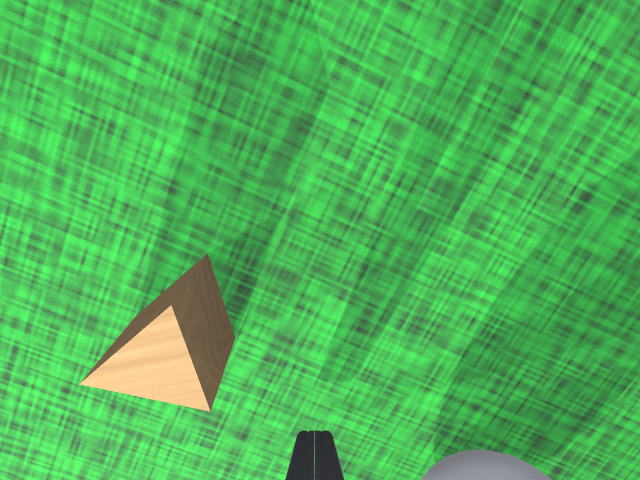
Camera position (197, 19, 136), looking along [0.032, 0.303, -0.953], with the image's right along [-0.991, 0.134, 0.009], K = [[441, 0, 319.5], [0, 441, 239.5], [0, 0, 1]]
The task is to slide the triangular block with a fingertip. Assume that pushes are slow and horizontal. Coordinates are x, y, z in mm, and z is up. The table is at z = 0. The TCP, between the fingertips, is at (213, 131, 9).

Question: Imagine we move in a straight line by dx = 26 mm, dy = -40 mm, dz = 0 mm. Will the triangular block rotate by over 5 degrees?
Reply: No.
